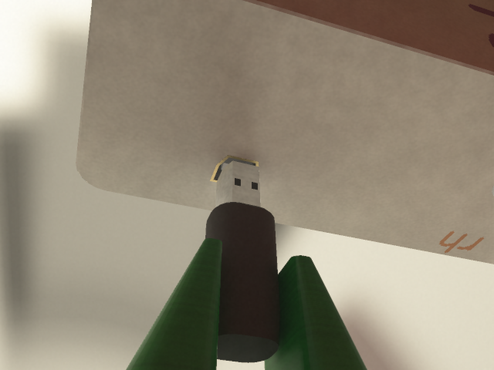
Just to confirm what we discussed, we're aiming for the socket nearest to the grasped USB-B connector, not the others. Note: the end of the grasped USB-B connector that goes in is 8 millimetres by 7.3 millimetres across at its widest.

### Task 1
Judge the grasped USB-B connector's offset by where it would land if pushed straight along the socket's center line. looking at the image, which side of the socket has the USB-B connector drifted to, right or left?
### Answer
right

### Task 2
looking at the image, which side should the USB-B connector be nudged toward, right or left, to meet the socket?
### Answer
left

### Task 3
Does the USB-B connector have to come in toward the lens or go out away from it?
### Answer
out
